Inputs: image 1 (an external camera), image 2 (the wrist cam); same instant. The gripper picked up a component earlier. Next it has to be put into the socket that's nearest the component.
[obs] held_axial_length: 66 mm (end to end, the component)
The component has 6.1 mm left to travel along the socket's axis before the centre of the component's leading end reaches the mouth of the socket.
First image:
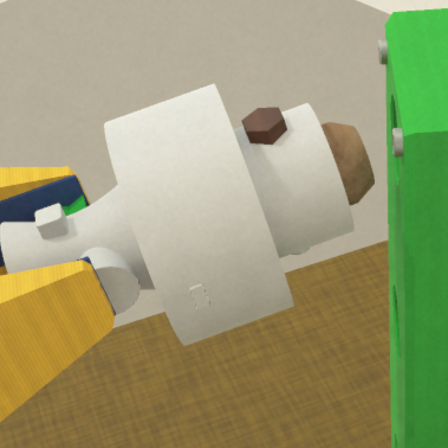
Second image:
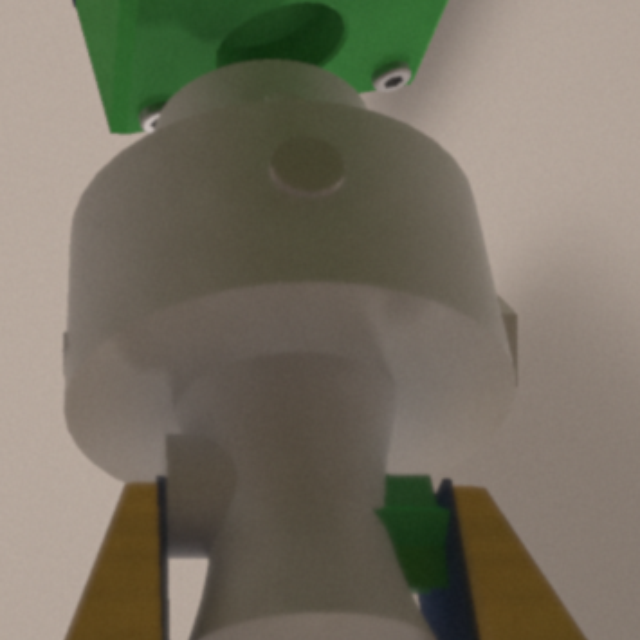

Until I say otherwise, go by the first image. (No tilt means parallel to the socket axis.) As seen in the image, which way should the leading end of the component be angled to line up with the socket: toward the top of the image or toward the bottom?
bottom
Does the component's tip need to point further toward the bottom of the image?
Yes
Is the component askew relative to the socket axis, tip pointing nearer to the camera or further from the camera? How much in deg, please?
further, 6°
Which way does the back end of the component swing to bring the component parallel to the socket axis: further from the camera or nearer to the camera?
further
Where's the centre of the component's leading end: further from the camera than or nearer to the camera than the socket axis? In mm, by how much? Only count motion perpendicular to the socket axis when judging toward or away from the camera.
nearer, 4.0 mm
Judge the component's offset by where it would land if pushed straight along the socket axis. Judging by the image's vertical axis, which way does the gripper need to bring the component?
Up
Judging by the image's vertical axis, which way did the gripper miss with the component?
Down
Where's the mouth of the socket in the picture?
[394, 139]
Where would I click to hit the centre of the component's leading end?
[363, 155]
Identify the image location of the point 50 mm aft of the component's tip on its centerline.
[105, 248]
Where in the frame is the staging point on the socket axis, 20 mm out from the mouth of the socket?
[287, 146]
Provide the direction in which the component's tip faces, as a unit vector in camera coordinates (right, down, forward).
[0.94, -0.34, 0.03]
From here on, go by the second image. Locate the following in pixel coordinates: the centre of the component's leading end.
[257, 98]
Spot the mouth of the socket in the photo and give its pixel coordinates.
[280, 48]
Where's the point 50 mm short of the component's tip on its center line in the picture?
[293, 488]
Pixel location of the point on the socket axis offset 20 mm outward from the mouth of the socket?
[332, 189]
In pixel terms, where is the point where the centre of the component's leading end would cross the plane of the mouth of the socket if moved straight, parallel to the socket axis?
[243, 56]
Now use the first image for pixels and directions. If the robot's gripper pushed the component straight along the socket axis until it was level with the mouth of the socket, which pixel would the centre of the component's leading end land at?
[397, 153]
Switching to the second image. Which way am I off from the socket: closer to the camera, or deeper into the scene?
Closer to the camera.
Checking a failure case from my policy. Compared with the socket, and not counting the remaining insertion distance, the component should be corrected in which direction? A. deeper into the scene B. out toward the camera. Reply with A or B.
A
